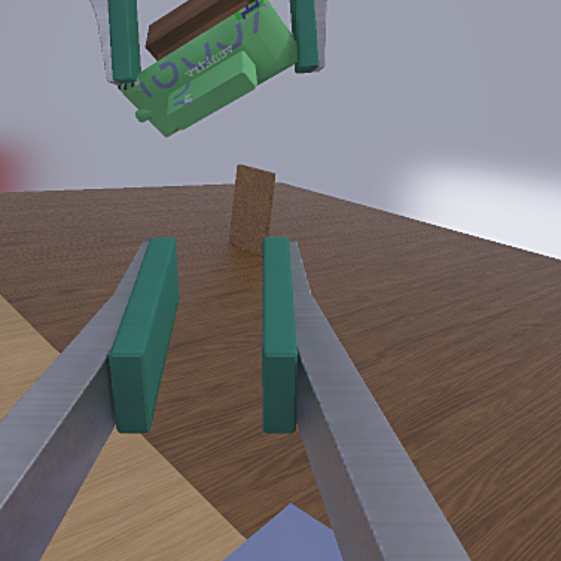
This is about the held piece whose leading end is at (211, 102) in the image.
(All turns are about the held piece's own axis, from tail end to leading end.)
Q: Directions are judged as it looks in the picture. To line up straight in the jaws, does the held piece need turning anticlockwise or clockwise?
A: Clockwise
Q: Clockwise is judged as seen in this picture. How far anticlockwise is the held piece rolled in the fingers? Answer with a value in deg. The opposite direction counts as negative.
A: 30
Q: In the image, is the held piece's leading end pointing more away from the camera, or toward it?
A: Toward
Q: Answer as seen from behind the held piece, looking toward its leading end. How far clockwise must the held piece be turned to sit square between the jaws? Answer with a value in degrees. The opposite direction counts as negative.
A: -30
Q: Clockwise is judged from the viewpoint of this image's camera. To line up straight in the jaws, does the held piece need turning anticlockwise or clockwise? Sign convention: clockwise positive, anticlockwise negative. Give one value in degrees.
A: 30
